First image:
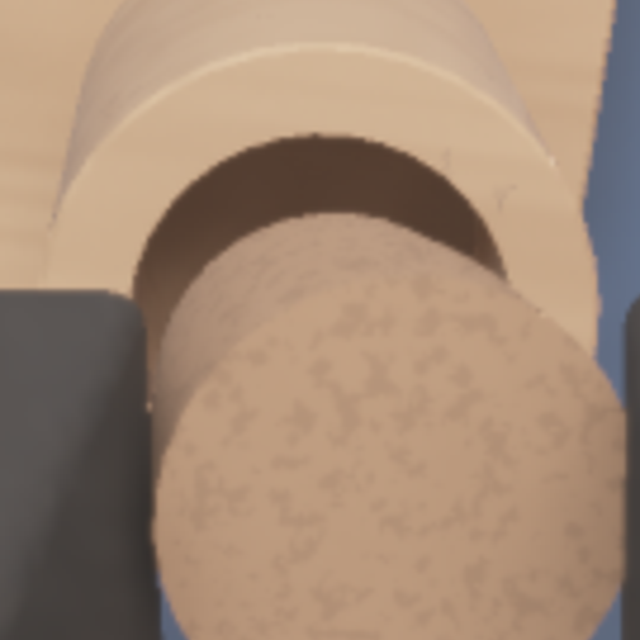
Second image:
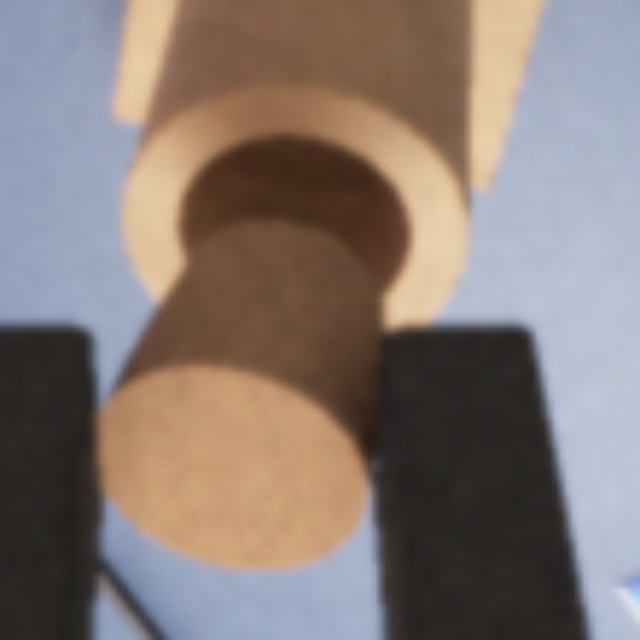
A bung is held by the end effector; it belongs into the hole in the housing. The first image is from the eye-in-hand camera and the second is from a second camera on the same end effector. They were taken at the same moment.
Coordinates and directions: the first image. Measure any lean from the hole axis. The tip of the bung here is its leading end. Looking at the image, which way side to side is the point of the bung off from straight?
Left
